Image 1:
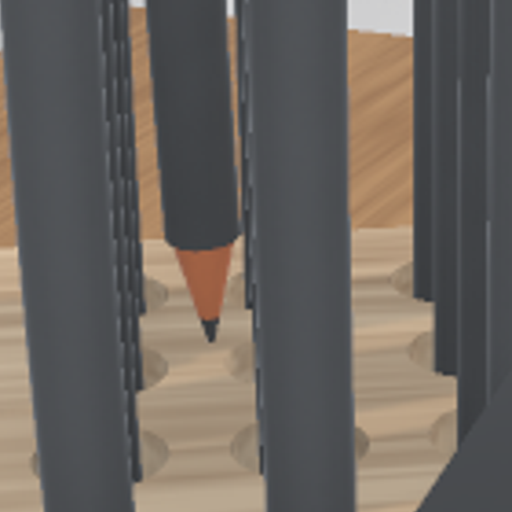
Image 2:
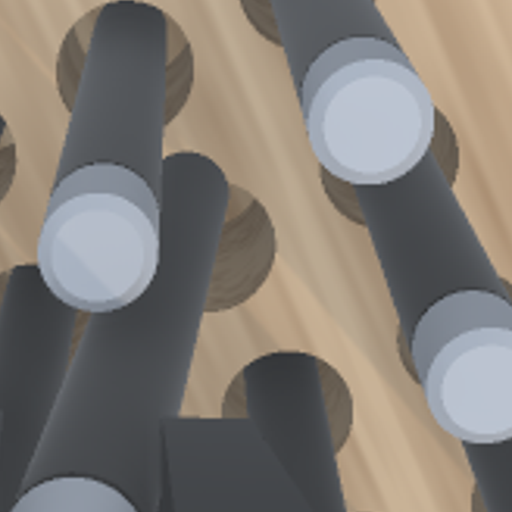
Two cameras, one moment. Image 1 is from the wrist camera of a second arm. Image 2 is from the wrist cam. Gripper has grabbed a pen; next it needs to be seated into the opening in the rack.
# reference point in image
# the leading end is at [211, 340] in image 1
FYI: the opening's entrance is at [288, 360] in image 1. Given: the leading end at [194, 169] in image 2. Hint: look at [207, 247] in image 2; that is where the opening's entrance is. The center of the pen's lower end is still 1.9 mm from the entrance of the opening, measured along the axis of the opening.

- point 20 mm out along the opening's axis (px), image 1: [282, 191]
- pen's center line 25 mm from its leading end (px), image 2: [178, 219]
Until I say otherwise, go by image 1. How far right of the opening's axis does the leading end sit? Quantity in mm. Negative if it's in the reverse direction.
-9
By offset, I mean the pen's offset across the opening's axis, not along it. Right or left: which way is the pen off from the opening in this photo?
It's off to the left.
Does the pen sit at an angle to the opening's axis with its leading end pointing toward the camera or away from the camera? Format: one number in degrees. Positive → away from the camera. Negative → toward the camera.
3
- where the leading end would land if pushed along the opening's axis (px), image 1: [212, 355]
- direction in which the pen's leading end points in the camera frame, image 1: [-0.02, 0.87, 0.50]
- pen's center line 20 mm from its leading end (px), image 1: [198, 176]
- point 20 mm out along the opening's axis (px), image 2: [210, 292]
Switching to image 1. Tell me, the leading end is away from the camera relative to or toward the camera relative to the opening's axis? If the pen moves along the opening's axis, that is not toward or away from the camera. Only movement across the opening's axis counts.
away
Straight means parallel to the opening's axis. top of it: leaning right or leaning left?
left
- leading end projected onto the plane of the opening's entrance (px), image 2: [194, 165]
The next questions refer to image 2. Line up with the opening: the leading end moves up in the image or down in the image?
down
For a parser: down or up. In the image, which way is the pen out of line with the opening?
up
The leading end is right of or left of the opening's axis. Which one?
left
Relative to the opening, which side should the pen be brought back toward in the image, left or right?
Right
